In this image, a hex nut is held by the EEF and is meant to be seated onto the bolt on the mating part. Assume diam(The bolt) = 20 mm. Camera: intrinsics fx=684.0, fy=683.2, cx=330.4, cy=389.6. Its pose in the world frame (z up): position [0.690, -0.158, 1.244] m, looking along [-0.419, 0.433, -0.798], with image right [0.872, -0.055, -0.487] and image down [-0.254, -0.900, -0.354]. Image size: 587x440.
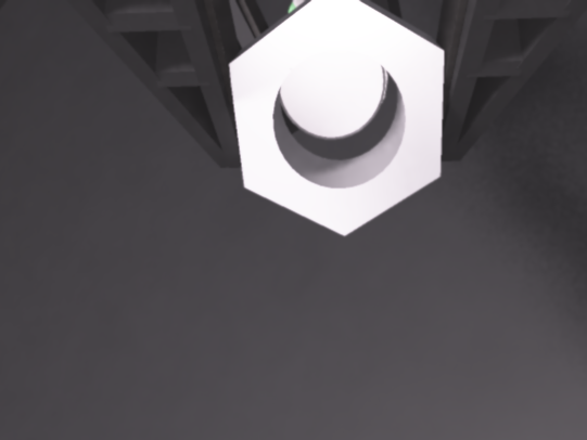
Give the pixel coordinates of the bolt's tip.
(331, 83)
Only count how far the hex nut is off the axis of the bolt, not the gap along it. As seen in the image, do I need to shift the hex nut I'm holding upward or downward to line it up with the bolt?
upward
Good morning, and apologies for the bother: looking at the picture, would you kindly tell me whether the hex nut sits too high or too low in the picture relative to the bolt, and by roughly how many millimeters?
Too low, by 3 mm
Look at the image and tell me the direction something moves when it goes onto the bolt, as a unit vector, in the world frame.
[-0.20, 0.86, -0.47]
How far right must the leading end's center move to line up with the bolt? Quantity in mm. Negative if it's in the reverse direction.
-1
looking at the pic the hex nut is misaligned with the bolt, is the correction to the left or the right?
to the left
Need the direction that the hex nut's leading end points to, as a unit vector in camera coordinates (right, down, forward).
[0.01, -0.56, 0.83]
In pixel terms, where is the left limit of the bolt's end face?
(279, 83)
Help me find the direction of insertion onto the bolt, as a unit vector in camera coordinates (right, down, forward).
[0.00, -0.56, 0.83]
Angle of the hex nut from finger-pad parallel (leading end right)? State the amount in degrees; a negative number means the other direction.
0
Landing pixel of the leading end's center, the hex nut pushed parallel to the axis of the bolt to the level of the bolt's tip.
(338, 100)
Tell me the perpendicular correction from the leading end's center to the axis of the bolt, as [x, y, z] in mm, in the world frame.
[0.0, 1.5, 2.7]
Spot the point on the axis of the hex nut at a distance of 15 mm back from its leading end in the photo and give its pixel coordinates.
(339, 119)
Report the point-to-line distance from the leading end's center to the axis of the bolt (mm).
3 mm
